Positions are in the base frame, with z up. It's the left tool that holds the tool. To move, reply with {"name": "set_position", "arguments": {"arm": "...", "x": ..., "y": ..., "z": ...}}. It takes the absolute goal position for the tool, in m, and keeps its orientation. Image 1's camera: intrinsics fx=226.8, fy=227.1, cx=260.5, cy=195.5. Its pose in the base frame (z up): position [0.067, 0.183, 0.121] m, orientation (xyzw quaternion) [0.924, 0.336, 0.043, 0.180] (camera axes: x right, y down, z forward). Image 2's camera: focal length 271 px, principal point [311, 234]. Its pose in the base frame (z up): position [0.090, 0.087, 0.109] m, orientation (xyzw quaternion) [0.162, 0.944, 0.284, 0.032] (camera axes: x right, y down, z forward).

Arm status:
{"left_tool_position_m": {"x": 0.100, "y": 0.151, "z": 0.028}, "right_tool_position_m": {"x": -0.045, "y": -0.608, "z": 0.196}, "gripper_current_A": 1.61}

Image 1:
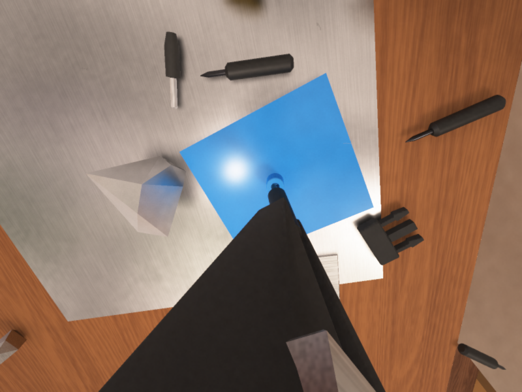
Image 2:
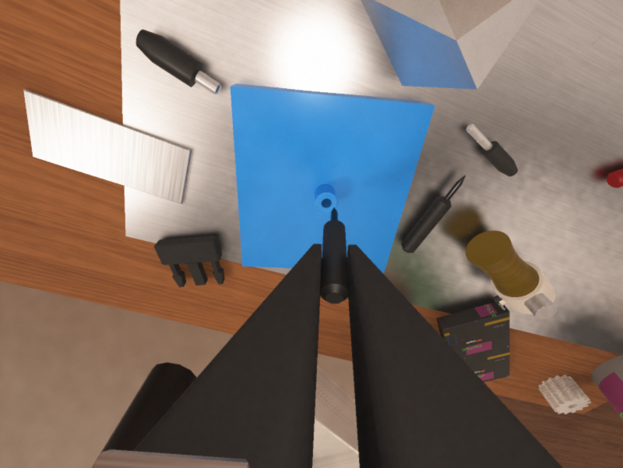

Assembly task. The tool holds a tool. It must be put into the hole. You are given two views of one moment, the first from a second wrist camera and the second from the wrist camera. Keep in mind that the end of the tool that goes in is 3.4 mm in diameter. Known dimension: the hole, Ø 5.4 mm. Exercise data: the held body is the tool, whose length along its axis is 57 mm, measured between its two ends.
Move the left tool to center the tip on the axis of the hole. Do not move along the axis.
{"name": "set_position", "arguments": {"arm": "left", "x": 0.103, "y": 0.149, "z": 0.028}}
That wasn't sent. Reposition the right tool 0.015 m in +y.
{"name": "set_position", "arguments": {"arm": "right", "x": -0.045, "y": -0.593, "z": 0.196}}
